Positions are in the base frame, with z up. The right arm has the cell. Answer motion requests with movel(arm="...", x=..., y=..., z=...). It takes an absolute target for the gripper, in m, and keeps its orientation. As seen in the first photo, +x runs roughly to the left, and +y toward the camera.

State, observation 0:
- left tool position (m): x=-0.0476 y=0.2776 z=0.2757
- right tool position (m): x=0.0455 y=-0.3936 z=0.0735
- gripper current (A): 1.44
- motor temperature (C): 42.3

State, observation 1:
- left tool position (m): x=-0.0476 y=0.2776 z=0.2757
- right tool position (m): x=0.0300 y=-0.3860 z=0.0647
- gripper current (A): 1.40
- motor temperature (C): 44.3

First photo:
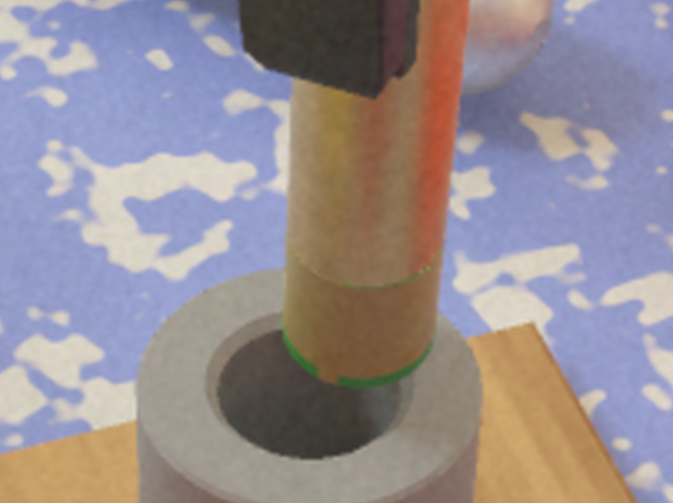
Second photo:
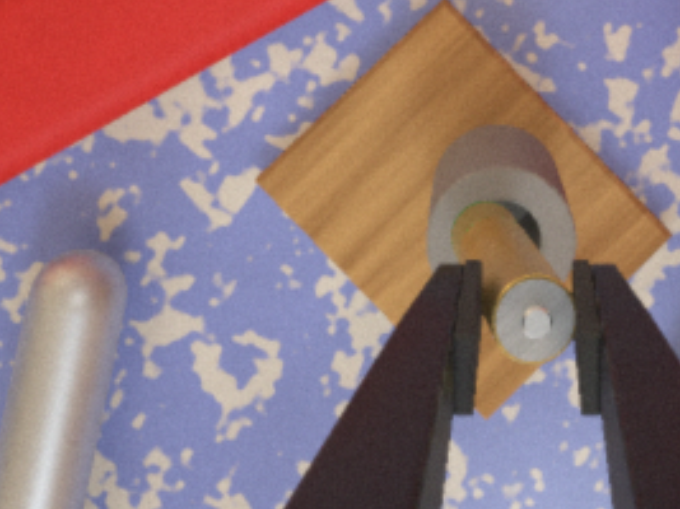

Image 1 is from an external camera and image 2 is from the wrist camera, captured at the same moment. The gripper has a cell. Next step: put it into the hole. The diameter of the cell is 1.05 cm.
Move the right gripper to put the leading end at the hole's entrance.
movel(arm="right", x=0.0331, y=-0.3840, z=0.0611)

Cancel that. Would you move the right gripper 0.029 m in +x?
movel(arm="right", x=0.0590, y=-0.3860, z=0.0647)

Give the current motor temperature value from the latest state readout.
44.3 C
